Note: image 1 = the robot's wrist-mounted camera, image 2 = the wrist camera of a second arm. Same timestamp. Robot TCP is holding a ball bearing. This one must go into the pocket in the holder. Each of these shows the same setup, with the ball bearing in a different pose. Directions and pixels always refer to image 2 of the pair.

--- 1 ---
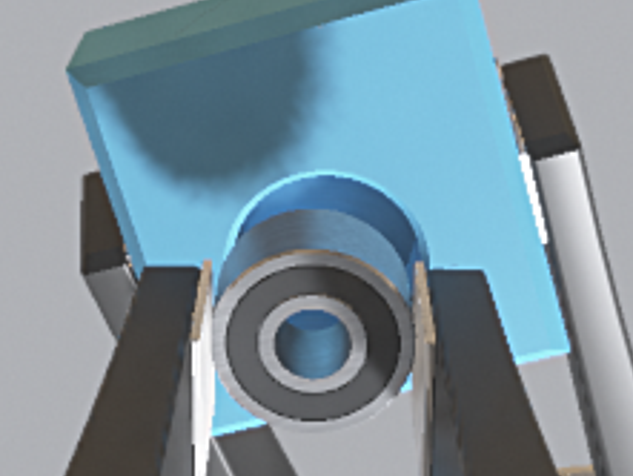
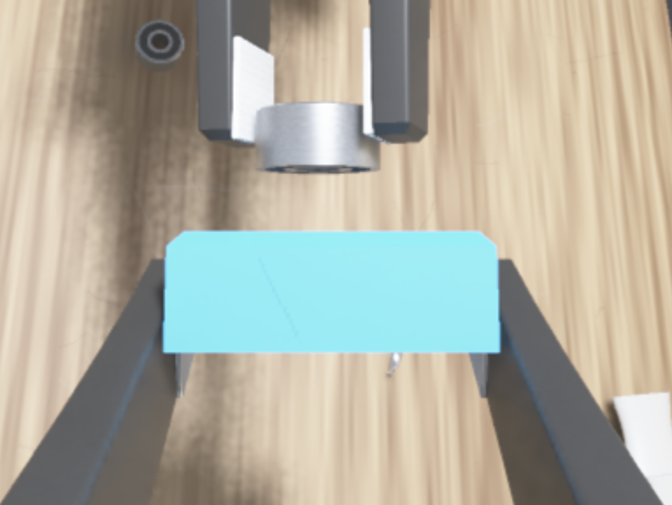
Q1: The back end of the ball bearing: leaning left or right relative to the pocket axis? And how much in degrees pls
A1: 0°
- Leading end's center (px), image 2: (318, 169)
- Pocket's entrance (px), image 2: (324, 231)

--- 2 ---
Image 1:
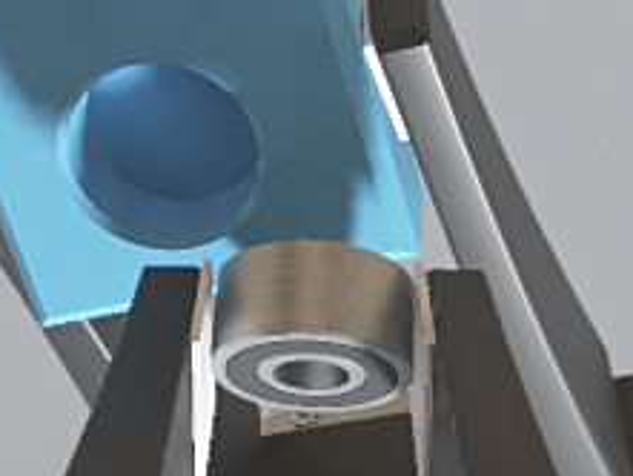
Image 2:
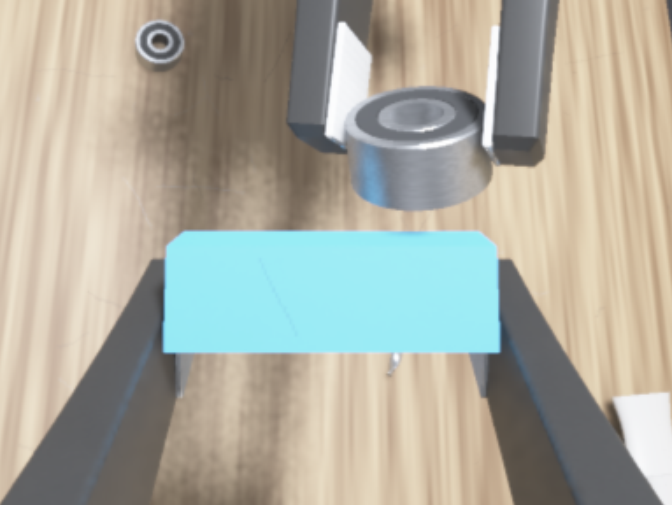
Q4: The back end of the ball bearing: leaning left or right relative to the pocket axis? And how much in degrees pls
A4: 5° left
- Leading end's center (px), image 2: (421, 174)
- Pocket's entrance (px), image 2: (324, 231)

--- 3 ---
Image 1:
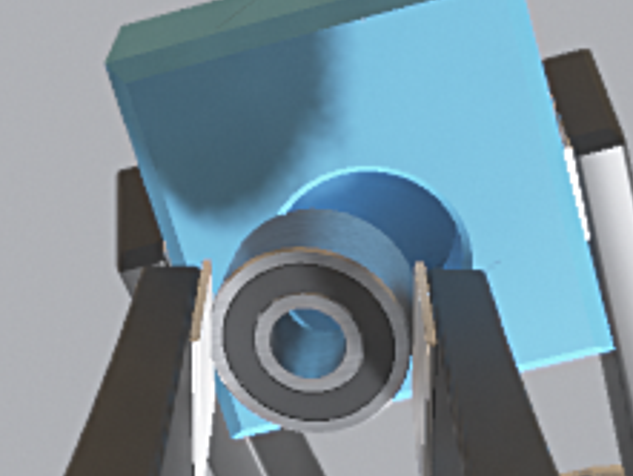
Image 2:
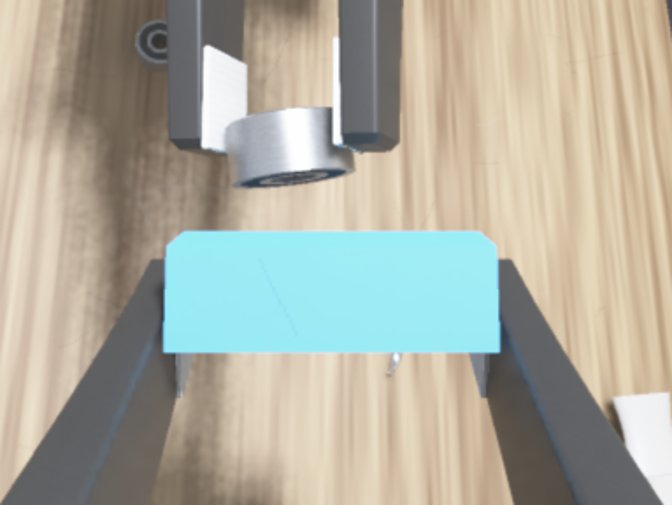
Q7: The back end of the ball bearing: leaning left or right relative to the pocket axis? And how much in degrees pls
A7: 7° left
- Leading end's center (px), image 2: (293, 178)
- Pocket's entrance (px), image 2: (324, 231)

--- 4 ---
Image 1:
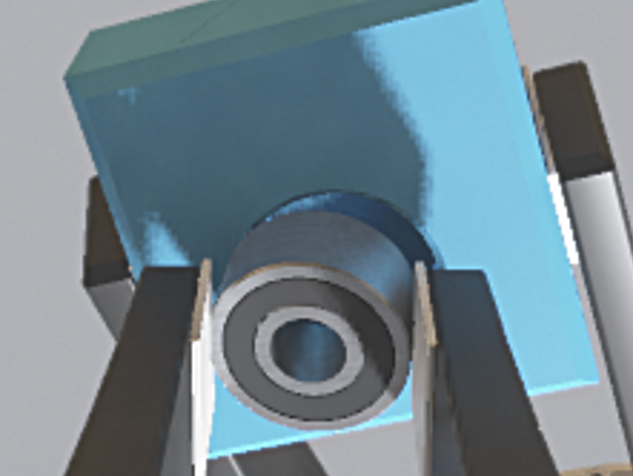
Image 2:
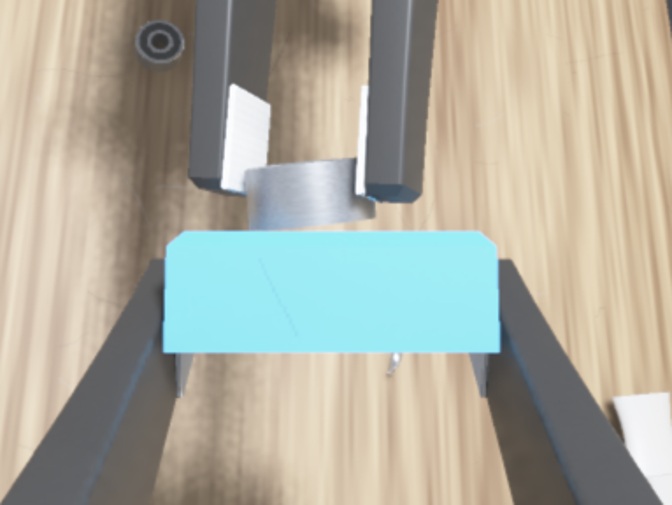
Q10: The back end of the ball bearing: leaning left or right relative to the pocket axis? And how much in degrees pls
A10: 6° left
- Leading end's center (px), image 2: (313, 223)
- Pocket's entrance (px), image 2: (324, 231)

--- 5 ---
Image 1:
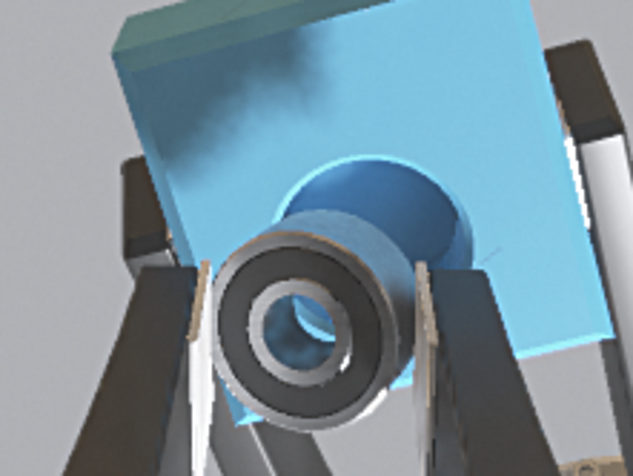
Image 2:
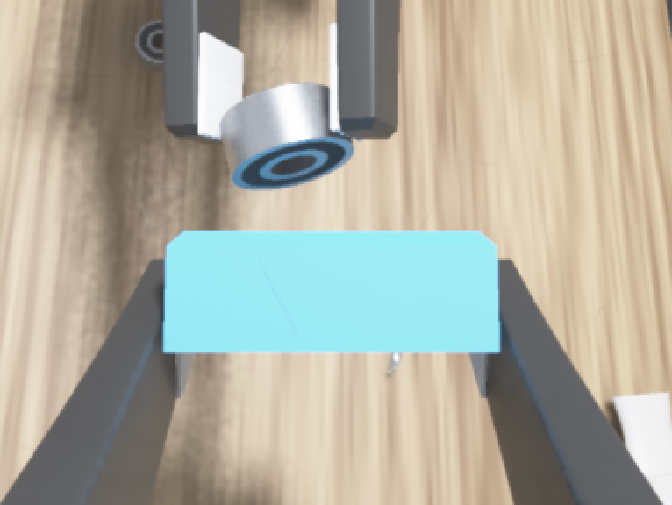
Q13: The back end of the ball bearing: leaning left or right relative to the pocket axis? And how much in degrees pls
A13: 14° left
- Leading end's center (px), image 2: (293, 165)
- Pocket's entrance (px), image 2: (324, 231)

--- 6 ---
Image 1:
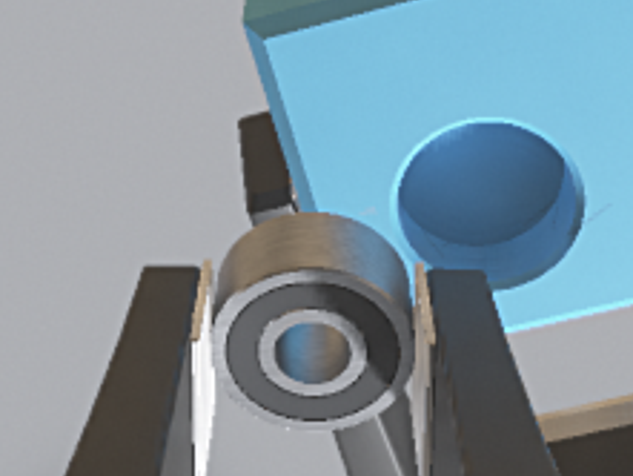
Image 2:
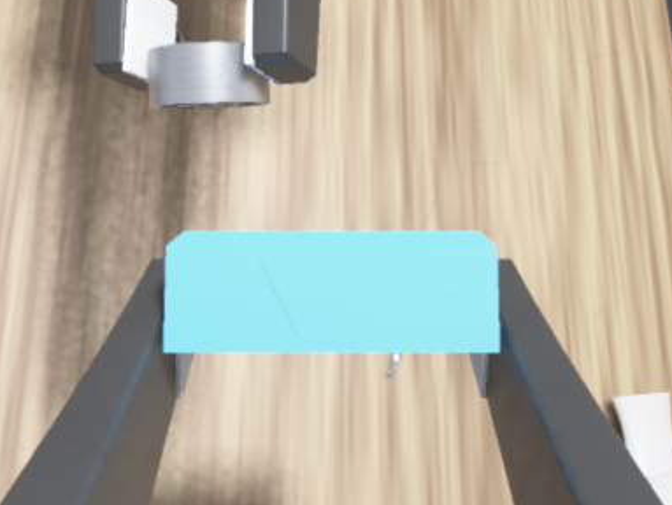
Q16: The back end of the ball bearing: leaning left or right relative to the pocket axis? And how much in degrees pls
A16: 2° left
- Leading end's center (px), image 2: (210, 105)
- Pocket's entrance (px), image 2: (324, 231)
